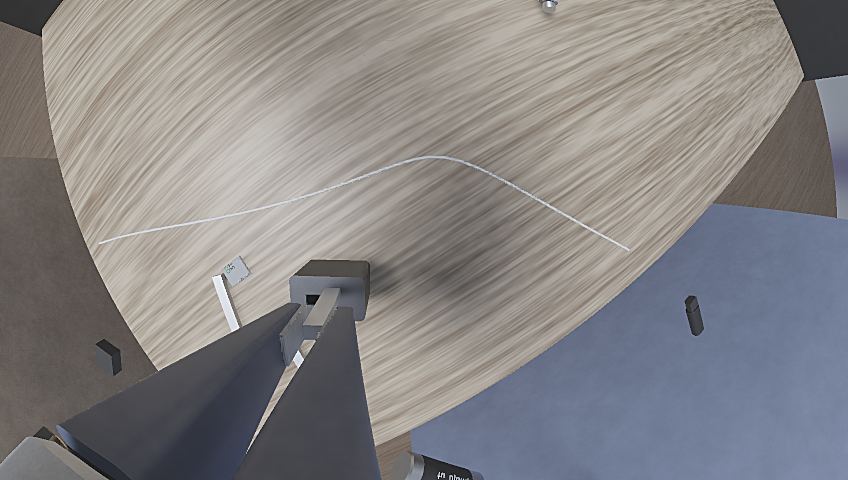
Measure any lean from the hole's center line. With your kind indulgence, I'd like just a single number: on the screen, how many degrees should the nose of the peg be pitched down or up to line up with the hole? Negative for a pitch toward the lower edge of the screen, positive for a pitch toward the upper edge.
+6°
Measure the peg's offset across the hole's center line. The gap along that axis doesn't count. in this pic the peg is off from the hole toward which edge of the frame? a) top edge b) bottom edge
a
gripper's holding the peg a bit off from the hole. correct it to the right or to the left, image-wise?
to the left
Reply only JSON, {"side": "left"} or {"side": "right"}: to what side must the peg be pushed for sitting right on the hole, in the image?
{"side": "left"}
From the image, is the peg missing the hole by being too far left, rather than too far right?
No
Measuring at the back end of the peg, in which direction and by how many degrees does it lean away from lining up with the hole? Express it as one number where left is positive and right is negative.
-5°
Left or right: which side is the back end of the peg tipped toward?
Right
